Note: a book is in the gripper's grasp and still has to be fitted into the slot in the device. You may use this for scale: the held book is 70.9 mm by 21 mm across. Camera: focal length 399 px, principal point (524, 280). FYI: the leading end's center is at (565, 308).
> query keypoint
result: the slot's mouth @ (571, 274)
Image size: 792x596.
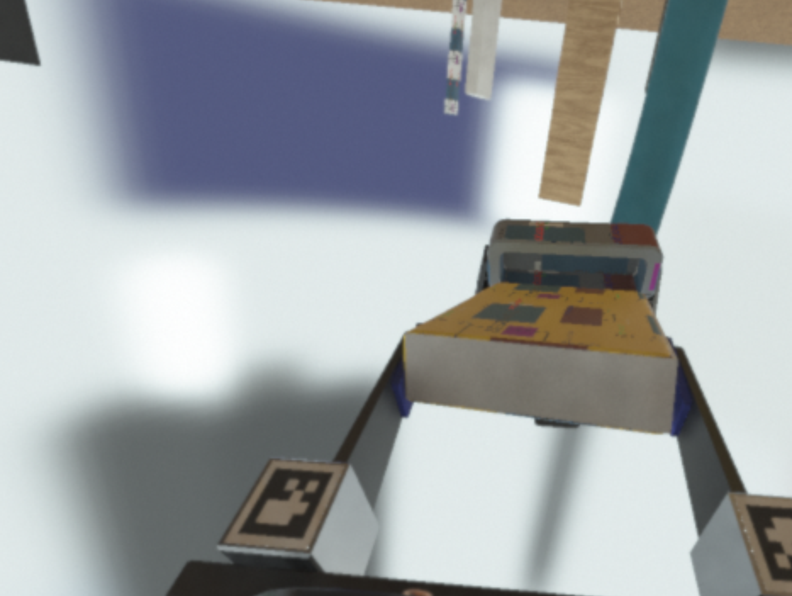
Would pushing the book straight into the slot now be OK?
Not yet. Tilt the book's back end 6° right and 29° away from the camera, pivoting on its leading end. Twist it 3° clockwise, as seen from its back end. Shift the book 3 mm right and 6 mm toward the camera. Then guide it straight in.
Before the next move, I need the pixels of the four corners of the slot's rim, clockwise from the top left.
(498, 251), (649, 258), (640, 295), (500, 288)
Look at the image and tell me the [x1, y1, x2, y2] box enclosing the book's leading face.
[493, 283, 643, 335]
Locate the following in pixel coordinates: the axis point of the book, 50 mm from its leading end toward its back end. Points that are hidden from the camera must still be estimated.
(550, 337)
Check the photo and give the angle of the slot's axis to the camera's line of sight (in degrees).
36°
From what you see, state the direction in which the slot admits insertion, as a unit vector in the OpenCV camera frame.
[0.07, -0.59, 0.80]
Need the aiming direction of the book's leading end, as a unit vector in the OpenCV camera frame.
[0.21, -0.14, 0.97]
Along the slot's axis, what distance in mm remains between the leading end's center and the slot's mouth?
19 mm
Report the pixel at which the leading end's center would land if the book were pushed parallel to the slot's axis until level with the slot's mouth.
(565, 284)
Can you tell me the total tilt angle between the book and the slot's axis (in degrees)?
29°
